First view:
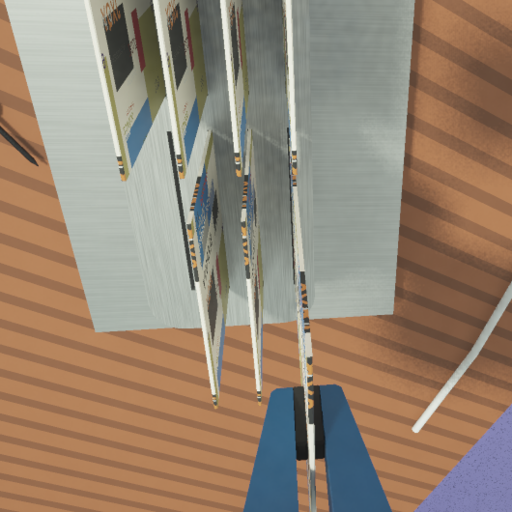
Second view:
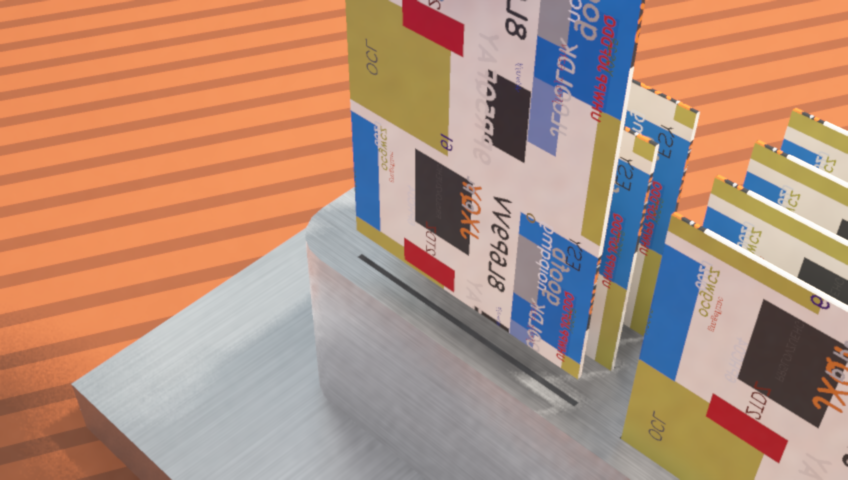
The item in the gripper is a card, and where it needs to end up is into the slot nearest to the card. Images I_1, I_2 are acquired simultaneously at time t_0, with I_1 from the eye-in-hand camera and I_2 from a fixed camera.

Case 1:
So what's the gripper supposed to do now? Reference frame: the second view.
It's lined up and straight, so guide it straight in.
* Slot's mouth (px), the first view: [292, 212]
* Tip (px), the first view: [294, 224]
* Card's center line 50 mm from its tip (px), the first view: [302, 336]
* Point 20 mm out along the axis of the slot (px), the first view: [295, 247]
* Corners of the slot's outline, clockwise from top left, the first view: [287, 131], [291, 131], [297, 281], [293, 282]
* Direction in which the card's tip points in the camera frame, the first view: [-0.11, -0.52, 0.84]
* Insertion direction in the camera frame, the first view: [-0.11, -0.52, 0.84]
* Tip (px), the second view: [461, 299]
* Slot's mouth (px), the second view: [460, 325]
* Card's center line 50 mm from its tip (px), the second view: [471, 72]
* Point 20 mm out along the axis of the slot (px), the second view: [464, 248]
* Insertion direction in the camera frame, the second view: [0.00, 0.72, 0.70]
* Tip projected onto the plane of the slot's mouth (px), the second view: [460, 325]
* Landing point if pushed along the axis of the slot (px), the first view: [293, 212]
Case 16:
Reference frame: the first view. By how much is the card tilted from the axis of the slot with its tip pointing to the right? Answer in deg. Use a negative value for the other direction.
0
